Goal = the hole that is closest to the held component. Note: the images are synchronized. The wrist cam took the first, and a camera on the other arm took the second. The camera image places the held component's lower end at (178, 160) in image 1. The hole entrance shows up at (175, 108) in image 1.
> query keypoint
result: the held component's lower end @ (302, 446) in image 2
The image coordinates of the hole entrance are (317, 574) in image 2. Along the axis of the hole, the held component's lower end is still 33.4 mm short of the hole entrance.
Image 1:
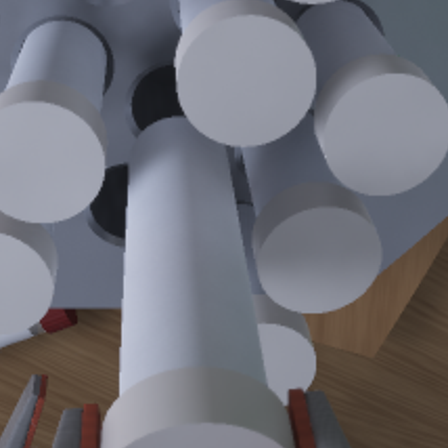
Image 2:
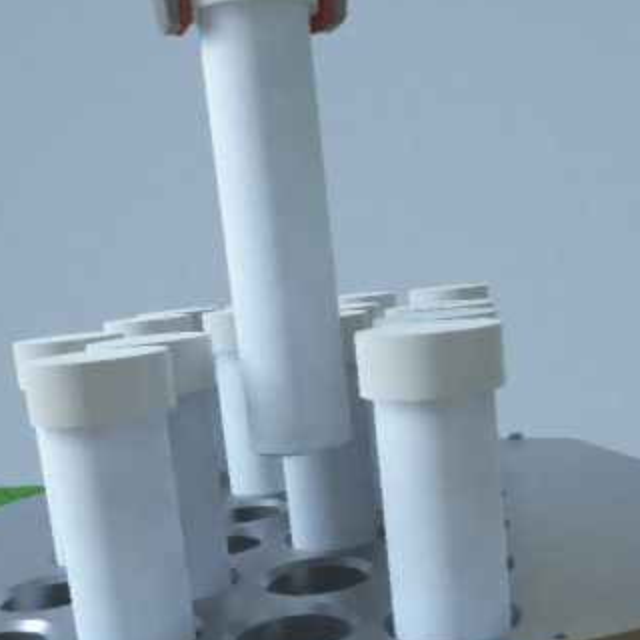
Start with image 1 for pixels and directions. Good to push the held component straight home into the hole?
Yes. It's lined up and straight, so guide it straight in.
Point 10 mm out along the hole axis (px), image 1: (176, 122)
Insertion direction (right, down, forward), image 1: [-0.03, -0.30, 0.95]
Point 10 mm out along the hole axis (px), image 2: (312, 537)
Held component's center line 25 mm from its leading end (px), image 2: (290, 345)
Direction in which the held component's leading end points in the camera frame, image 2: [0.09, 0.98, 0.19]
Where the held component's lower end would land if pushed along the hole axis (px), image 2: (316, 575)
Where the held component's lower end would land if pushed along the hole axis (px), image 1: (174, 109)
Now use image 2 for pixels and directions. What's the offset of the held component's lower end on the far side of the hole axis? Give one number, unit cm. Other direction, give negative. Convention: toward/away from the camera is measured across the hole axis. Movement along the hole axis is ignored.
-0.02
